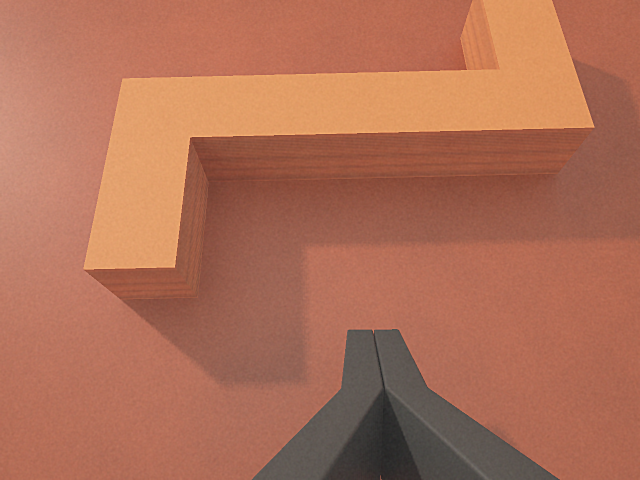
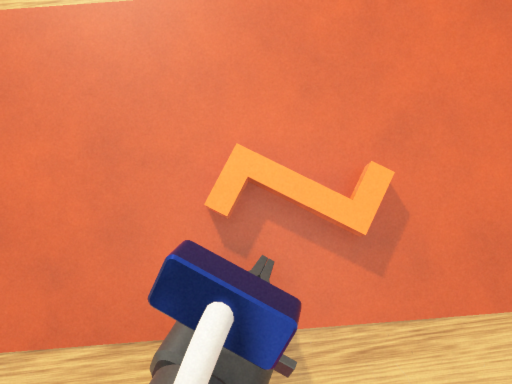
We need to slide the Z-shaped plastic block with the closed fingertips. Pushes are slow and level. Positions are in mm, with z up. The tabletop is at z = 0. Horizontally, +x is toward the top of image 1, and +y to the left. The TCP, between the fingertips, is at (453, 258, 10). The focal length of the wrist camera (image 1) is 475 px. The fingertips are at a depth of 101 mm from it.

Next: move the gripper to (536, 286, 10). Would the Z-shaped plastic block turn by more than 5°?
Yes

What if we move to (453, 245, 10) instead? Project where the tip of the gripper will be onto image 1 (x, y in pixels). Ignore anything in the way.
(436, 372)
